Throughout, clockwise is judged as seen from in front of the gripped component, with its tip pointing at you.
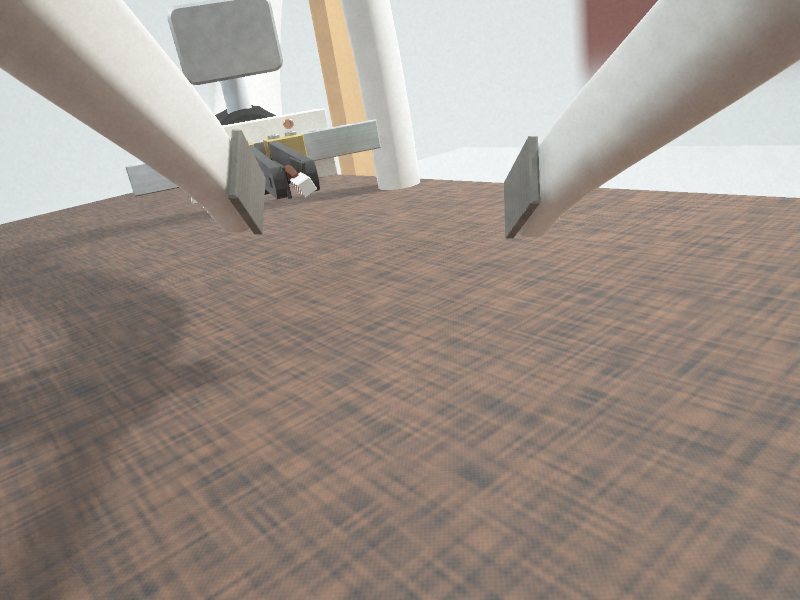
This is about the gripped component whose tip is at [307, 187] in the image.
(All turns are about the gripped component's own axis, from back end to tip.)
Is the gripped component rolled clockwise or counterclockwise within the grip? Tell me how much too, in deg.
Counterclockwise, 22 deg
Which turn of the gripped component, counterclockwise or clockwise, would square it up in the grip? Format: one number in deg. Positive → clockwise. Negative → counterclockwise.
22
